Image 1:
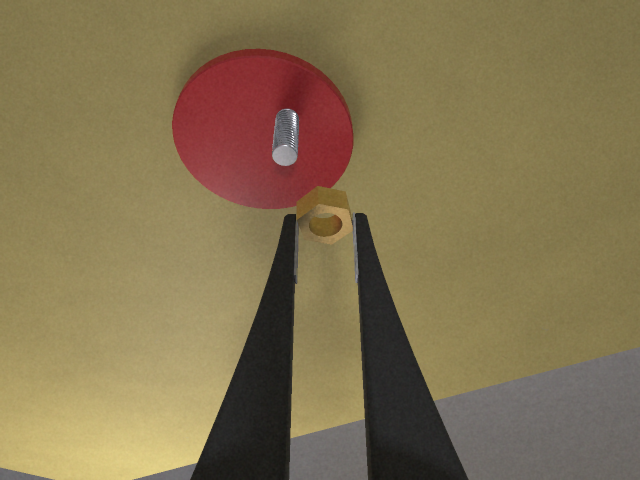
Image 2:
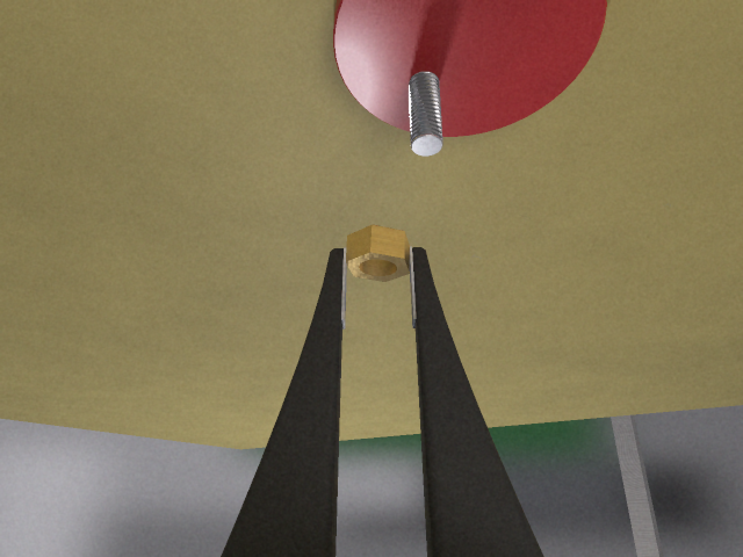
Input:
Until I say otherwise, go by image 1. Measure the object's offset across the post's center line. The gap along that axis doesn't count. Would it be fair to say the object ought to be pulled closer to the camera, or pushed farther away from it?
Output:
pushed

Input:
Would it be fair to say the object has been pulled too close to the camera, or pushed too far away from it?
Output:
pulled

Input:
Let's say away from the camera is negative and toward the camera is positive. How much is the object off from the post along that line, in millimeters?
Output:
+3.5 mm

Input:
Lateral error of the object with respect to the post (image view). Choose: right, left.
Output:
Right

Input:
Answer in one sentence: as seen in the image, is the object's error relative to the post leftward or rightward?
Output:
Its error is rightward.

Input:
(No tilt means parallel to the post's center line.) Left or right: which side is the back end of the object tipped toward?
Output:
Right
